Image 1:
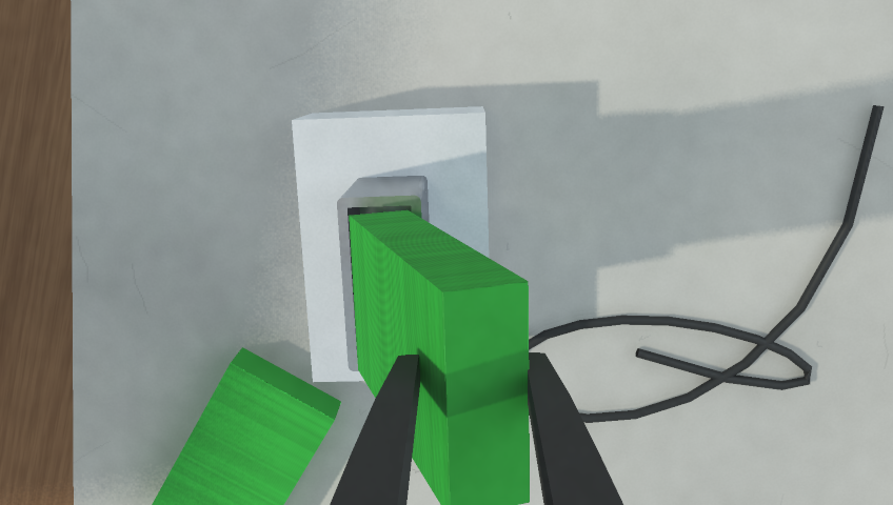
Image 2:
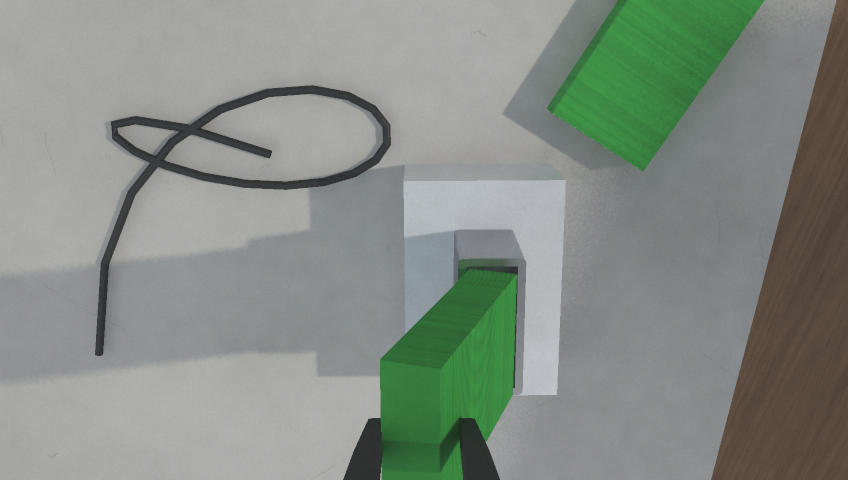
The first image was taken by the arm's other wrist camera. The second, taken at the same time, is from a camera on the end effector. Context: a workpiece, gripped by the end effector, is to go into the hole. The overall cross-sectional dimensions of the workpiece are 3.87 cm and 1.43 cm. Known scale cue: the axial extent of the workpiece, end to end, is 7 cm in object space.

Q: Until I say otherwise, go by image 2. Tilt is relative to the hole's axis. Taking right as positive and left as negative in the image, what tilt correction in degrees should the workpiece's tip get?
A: -19°

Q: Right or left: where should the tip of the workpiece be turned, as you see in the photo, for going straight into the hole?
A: left

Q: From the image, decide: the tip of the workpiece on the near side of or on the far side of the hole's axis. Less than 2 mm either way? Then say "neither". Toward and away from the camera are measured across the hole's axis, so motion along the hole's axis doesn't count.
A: neither

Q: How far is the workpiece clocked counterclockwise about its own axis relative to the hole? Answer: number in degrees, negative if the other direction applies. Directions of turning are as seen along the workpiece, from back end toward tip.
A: 0
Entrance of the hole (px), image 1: (383, 285)
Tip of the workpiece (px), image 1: (382, 290)
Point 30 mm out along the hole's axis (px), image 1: (369, 325)
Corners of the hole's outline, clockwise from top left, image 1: (347, 207), (410, 205), (418, 360), (357, 362)
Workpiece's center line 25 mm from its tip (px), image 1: (411, 321)
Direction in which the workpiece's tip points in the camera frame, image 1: [-0.30, -0.20, 0.93]
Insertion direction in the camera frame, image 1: [0.04, -0.23, 0.97]
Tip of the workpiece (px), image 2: (491, 332)
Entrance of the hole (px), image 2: (491, 328)
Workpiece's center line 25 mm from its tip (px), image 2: (467, 365)
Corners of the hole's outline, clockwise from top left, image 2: (466, 266), (517, 266), (514, 387), (465, 388)
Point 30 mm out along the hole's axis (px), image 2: (500, 370)
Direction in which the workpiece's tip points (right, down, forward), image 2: [0.34, -0.26, 0.90]
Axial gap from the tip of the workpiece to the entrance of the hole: 3.6 mm
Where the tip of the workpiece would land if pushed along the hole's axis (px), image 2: (490, 327)
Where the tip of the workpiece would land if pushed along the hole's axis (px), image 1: (383, 286)

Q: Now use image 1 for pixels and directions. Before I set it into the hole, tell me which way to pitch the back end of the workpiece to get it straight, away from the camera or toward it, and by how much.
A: Away from the camera by 8°
